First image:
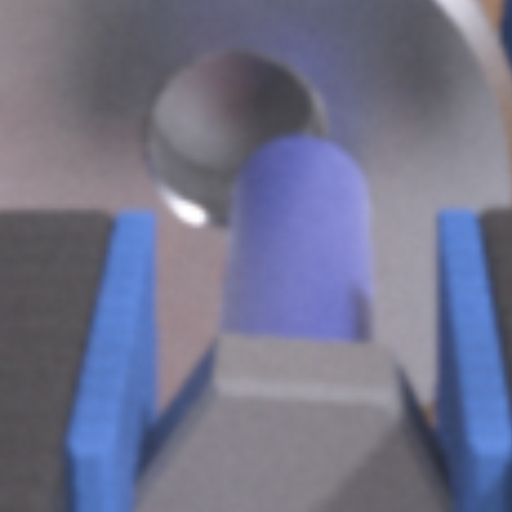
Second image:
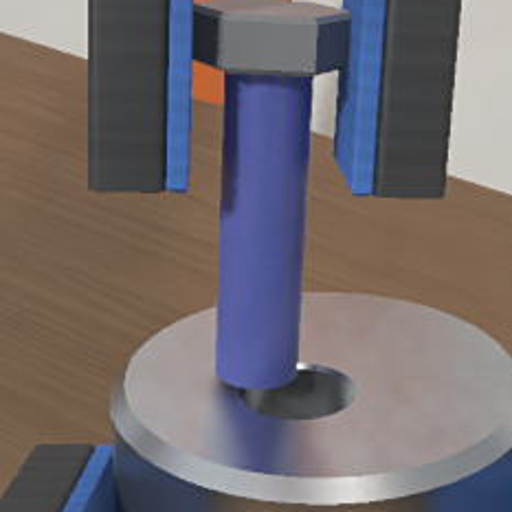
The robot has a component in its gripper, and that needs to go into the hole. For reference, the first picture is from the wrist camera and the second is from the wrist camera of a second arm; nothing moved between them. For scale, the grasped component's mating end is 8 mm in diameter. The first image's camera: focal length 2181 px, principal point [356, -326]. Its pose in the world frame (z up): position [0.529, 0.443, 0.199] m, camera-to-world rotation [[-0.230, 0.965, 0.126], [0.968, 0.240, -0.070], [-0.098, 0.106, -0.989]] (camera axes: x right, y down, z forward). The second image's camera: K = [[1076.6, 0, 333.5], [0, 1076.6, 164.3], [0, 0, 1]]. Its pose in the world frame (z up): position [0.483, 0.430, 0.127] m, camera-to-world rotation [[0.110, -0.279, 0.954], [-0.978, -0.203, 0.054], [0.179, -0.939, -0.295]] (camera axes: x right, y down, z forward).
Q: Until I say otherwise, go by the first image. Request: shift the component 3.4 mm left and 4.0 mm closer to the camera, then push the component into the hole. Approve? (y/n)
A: No. Swing the component's back end 3° right, pivoting on its tip. Then make that move, and guide it straight in.

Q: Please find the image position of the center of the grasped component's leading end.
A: [300, 201]

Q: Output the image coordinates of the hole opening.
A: [235, 139]

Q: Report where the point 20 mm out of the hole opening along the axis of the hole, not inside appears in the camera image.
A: [242, 284]

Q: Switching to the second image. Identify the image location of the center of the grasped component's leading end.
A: [256, 370]

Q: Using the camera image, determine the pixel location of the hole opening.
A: [298, 390]

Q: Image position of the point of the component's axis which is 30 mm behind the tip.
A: [269, 61]

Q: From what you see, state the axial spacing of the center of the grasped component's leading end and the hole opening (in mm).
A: 0.4 mm

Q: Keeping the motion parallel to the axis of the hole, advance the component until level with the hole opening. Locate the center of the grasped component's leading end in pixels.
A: [256, 373]

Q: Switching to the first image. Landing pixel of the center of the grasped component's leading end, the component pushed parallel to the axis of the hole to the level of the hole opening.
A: [299, 198]

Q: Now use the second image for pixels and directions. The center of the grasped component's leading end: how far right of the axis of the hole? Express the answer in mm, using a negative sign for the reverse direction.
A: -4.0

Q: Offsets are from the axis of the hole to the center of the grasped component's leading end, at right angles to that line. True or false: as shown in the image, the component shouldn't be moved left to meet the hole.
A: True

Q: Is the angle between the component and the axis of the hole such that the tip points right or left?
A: Left

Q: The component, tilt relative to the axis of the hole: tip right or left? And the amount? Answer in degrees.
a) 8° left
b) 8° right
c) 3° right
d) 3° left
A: d
